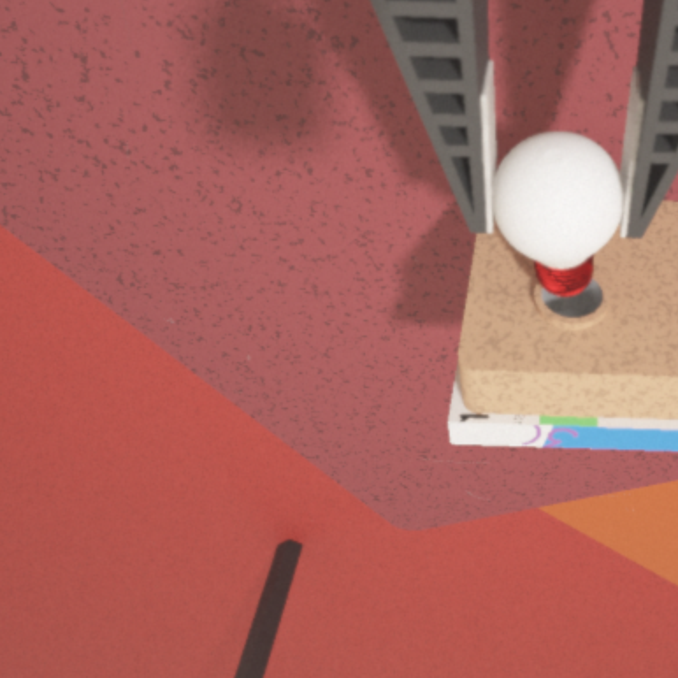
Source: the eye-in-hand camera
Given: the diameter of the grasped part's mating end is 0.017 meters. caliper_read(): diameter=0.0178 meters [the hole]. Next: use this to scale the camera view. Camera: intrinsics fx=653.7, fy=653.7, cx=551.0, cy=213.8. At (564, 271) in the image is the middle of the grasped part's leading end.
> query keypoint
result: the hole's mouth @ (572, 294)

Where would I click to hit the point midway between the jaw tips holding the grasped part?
(556, 215)
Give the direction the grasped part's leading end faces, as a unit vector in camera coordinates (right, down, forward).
[0.06, 0.56, 0.82]
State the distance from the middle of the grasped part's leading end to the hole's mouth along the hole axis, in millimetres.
5.3
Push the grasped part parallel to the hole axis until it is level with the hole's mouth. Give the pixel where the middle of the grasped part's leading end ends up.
(564, 284)
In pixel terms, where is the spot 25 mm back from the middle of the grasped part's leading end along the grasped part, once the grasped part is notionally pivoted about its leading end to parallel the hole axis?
(568, 204)
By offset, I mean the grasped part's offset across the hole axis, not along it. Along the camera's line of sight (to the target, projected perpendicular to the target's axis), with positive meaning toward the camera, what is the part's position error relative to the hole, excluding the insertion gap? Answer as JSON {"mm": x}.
{"mm": -3.6}
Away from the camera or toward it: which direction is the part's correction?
Toward the camera.
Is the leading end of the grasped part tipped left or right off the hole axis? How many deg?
4 degrees right
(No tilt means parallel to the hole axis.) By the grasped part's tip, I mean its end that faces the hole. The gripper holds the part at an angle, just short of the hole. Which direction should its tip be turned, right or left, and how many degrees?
Left, 4 degrees
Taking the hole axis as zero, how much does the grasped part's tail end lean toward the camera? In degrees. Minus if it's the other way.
+16
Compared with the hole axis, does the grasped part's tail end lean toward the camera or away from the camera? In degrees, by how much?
16 degrees toward
